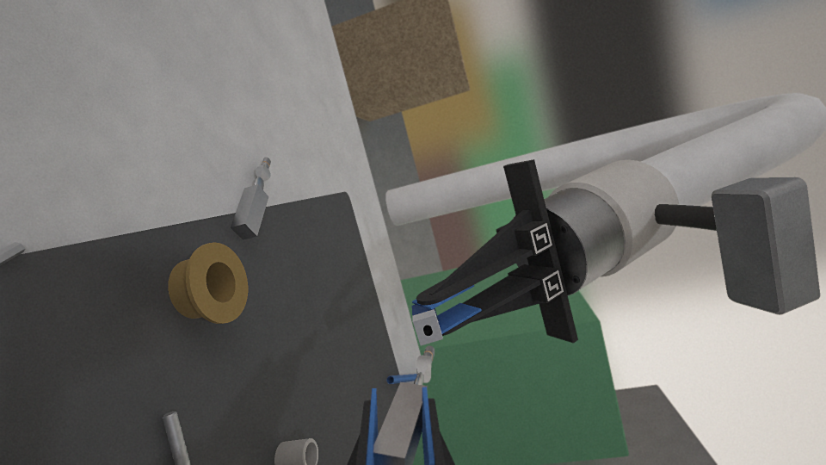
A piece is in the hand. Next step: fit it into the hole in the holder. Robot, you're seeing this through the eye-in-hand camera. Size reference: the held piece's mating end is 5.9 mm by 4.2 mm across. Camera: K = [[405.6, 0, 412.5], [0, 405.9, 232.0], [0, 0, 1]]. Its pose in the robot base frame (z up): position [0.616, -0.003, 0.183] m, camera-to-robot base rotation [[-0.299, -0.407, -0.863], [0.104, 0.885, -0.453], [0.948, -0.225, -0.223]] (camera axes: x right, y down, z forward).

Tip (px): (430, 351)
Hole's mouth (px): (427, 330)

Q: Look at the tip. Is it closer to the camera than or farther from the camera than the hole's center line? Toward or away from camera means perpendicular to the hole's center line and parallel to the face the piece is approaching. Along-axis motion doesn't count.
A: Closer

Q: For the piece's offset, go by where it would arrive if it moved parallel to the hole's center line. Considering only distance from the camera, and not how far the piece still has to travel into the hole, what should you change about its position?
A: Move it farther from the camera

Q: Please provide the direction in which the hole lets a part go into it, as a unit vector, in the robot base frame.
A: [-0.76, -0.61, -0.20]

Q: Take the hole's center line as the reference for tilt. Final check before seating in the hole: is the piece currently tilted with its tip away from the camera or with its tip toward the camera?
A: It is tilted with its tip 2° toward the camera.

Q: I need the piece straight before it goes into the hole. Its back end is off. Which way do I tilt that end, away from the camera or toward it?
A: Toward the camera.

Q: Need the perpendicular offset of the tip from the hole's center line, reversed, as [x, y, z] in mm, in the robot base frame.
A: [-2.2, 2.8, -0.1]
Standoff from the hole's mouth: 29.4 mm

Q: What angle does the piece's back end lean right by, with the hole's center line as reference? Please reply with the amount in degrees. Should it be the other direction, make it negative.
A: -15

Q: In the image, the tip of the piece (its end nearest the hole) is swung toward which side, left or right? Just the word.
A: right
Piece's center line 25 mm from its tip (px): (418, 385)

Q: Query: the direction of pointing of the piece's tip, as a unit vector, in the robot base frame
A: [-0.78, -0.63, 0.06]
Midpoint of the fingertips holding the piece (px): (399, 410)
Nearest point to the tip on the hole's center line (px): (431, 358)
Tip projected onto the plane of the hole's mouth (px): (426, 324)

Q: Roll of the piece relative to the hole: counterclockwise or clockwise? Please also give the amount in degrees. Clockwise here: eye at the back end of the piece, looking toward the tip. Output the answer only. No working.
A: 18° clockwise

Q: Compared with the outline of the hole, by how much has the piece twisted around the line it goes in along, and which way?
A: Clockwise, 18°.
